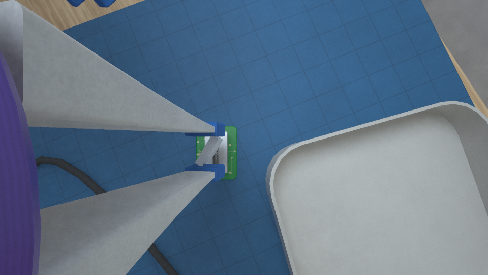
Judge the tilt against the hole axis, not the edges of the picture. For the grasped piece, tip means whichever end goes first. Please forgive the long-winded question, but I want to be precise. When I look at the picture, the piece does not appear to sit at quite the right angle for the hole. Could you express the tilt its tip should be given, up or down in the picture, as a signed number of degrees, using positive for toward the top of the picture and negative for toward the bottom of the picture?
-5.1°

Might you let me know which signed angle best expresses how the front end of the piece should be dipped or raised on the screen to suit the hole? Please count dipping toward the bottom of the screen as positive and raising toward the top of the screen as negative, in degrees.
+5.1°

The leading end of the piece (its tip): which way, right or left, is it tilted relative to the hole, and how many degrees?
Right, 3.3°

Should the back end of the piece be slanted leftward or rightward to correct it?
It should be slanted rightward.

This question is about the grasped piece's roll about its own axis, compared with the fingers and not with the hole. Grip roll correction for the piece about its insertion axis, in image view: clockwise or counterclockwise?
counterclockwise

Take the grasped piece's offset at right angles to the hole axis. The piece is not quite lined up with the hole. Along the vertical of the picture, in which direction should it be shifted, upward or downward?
Downward

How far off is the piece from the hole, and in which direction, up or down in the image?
2.5 mm up

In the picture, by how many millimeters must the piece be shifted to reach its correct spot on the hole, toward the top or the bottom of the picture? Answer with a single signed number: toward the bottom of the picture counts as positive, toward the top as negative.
+2.5 mm

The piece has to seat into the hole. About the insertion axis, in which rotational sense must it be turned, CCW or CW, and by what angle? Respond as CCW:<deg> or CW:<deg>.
CCW:30.9

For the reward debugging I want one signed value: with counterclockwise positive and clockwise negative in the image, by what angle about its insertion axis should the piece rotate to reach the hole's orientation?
30.9°
